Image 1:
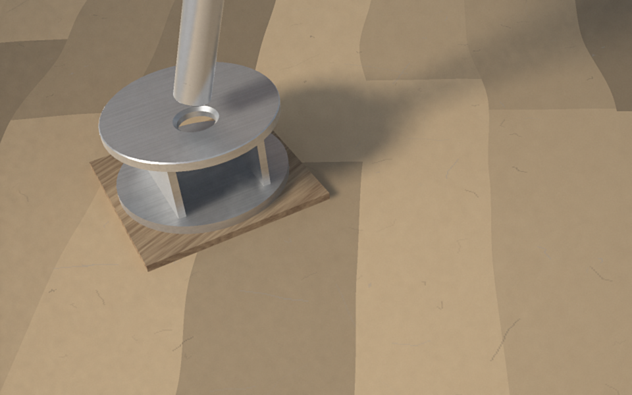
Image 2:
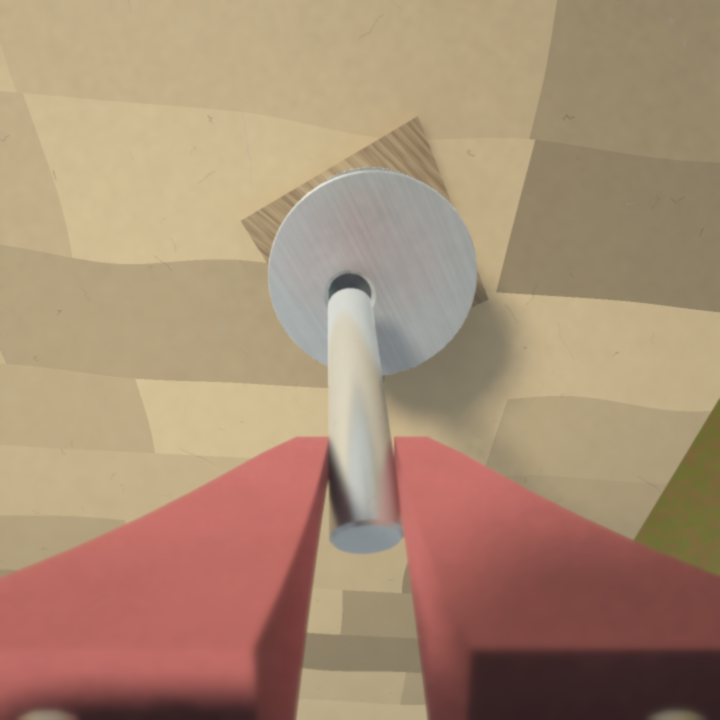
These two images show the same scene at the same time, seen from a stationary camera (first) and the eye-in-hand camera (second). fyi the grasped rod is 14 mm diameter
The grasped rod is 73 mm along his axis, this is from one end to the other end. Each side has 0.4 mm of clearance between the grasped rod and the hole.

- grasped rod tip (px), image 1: (192, 97)
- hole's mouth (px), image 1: (195, 118)
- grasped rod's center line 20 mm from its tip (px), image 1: (197, 49)
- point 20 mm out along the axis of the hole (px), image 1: (185, 73)
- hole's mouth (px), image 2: (349, 295)
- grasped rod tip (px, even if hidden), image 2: (349, 305)
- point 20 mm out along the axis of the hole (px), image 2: (348, 317)
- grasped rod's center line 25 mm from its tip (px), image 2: (353, 359)
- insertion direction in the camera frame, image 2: [0.00, -0.47, 0.88]
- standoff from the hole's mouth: 9.2 mm
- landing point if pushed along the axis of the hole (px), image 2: (350, 296)
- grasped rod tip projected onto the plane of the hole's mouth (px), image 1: (196, 118)

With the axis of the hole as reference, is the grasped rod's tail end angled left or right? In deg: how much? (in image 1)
16.1° right

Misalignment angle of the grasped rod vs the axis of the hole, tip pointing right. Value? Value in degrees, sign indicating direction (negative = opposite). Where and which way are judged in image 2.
-5.0

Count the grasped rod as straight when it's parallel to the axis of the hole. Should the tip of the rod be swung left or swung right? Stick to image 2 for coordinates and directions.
It should be swung right.
